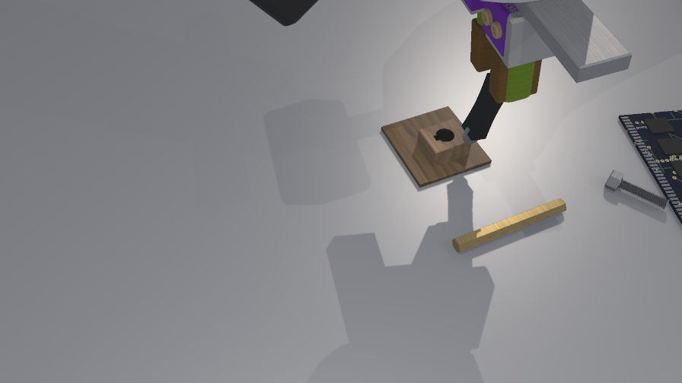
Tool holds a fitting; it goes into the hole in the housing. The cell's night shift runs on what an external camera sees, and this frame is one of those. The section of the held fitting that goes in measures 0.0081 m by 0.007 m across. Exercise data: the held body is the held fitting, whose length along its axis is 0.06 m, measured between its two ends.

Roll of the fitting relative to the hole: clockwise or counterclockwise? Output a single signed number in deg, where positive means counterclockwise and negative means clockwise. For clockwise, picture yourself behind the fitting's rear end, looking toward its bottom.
-2
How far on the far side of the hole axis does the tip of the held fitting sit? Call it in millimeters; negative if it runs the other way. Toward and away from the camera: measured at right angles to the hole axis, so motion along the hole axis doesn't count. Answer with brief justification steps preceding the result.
Bottom at (468,141), hole at (445,135)
Gap along the axis ≈ 0.6 mm
Pushed straight in, it lands at (468,141)
Its miss has a component of 2.7 px to the near side
Scale that way ≈ 1.53 px/mm
Offset = 2.7 / 1.53 = 1.8 mm
Answer: -1.8
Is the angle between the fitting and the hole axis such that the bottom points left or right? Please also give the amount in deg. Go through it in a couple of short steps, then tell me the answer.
Bottom at (468,141)
20 mm back along its center line: (485,108)
If it were straight, that would be at (476,108)
The difference has a component of 9.4 px right
At about 2.37 px/mm, that's 9.4 / 2.37 = 4.0 mm
Its rear end leans asin(4.0 / 20) = 12° that way, so its bottom points left
Answer: 12° left
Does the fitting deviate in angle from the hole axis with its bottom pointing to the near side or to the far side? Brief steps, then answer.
Bottom at (468,141)
20 mm back along its center line: (485,108)
If it were straight, that would be at (476,108)
The difference has a component of 2.1 px to the far side
At about 1.55 px/mm, that's 2.1 / 1.55 = 1.4 mm
Its rear end leans asin(1.4 / 20) = 4° that way, so its bottom points to the near side
Answer: Near side
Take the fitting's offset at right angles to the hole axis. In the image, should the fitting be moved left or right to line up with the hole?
Left
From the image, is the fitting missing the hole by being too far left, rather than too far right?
No
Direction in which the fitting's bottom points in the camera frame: [-0.20, 0.64, 0.75]
